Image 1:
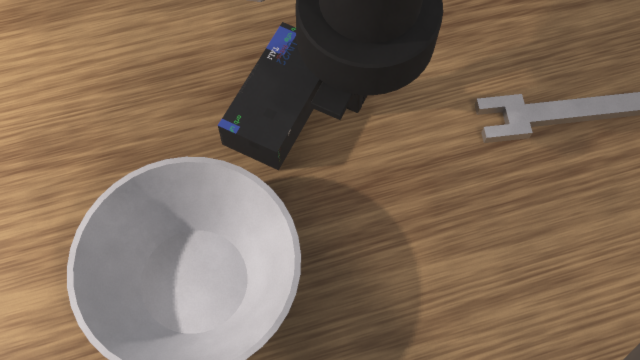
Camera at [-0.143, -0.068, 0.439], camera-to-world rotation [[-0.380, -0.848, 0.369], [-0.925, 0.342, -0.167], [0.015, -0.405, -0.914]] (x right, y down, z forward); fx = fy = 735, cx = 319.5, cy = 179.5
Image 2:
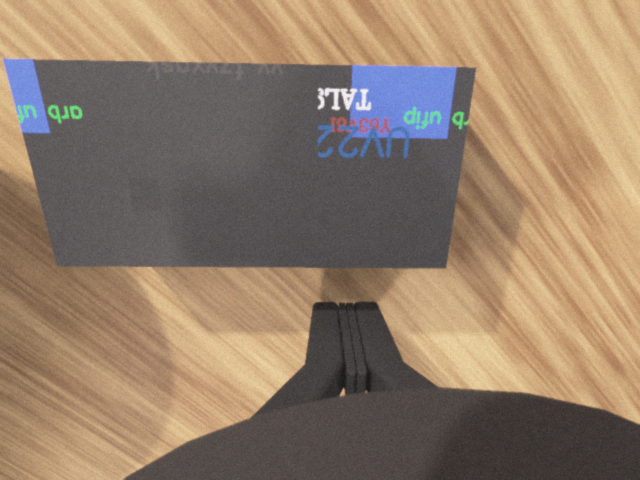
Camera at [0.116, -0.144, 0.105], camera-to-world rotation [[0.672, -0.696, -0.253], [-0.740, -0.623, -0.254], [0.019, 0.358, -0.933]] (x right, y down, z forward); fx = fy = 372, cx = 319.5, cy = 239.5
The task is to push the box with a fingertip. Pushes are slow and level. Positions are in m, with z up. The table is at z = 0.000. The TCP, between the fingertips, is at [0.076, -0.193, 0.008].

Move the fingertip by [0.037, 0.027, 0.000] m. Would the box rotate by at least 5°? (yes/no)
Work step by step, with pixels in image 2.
The push goes from [345, 315] to [366, 163].
In image 2, it goes mostly up.
The center of mass is at [257, 164]. Projected to the push's height, it's at [261, 160].
The push's line passes right of the center of mass.
Pushing up, right of the center of mass, turns it counterclockwise.
Answer: yes

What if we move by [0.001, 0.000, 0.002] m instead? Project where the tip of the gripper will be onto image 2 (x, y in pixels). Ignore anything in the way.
[347, 316]

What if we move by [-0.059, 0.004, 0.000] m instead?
[216, 420]
